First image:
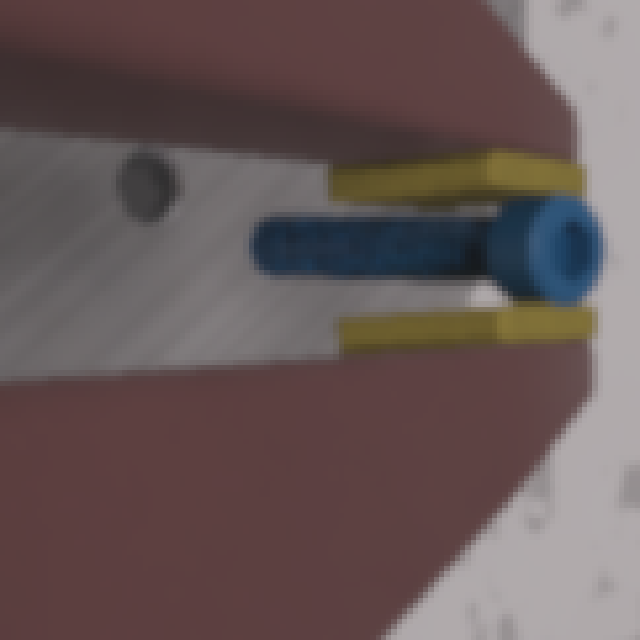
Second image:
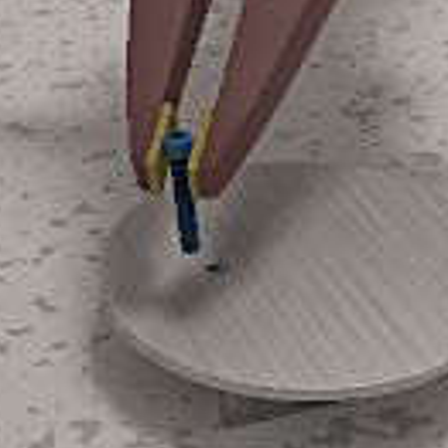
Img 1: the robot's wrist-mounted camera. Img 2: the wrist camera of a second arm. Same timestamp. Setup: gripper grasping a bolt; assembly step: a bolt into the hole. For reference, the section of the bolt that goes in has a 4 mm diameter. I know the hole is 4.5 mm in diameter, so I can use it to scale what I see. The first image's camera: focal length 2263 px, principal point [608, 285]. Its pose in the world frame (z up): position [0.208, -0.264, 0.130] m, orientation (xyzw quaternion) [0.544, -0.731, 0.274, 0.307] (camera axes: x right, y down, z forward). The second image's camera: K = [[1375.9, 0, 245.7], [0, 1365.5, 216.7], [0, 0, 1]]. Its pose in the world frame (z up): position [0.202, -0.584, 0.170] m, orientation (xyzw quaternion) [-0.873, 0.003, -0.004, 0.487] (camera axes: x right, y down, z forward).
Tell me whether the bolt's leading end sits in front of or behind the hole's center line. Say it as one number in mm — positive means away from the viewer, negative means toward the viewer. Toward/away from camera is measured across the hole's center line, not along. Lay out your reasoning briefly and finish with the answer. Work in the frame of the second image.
The second image: tip at [190, 249], hole at [217, 266]
The first image: tip at [271, 246], hole at [151, 186]
Let g be the gap along the axis, d the offset away from the second image's camera, and s the offset to the right in the second image
s ≈ -5.2 mm
In the second image it looks 3.6 mm out along the axis: 0.83 g + 0.56 d + 0.01 s = 3.6
In the first image it looks 6.6 mm out along the axis: 0.61 g - 0.79 d - 0.1 s = 6.6
Solving: g = 6.3 mm, d = -2.8 mm
=> -2.8
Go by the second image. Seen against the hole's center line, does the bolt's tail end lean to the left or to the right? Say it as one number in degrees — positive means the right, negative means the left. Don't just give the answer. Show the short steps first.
Tip at [190, 249]
20 mm back along its center line: [180, 160]
If it were straight, that would be at [188, 161]
The difference has a component of 8.9 px to the left
At about 5.25 px/mm, that's 8.9 / 5.25 = 1.7 mm
Its tail end leans asin(1.7 / 20) = 5° that way, so its tip points to the right
=> -5
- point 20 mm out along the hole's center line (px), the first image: [367, 152]
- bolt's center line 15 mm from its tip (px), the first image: [439, 248]
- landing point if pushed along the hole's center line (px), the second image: [191, 275]
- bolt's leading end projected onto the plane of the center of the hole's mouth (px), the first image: [208, 253]
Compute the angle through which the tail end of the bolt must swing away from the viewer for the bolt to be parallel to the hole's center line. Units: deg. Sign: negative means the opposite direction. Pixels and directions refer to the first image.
1
